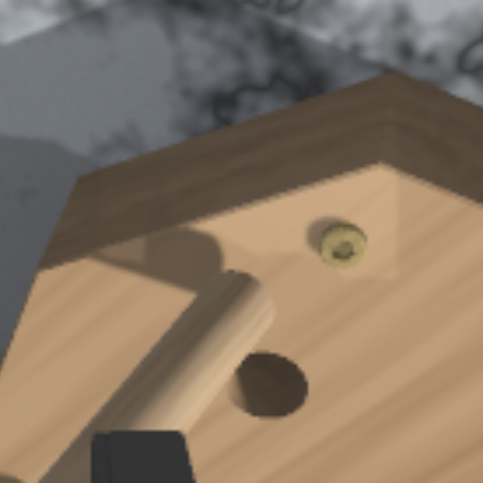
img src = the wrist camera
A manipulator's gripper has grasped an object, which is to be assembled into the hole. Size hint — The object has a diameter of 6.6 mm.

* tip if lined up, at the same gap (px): (261, 408)
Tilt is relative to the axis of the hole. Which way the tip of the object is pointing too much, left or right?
It points too much to the right.
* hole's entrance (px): (266, 385)
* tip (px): (240, 302)
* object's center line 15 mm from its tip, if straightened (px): (213, 405)
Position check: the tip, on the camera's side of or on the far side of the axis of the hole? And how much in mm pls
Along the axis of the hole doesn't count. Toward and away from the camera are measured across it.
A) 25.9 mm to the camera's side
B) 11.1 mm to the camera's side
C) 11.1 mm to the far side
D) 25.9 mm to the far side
B
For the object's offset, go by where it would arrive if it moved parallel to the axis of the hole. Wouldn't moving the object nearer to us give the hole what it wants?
No
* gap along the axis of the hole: 3.4 mm
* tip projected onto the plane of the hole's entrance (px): (245, 281)
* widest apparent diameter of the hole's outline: 84 px
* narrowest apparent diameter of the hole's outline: 66 px
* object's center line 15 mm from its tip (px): (163, 396)
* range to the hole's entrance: 14.6 cm
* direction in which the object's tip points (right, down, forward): [0.50, -0.56, 0.66]
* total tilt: 16 degrees
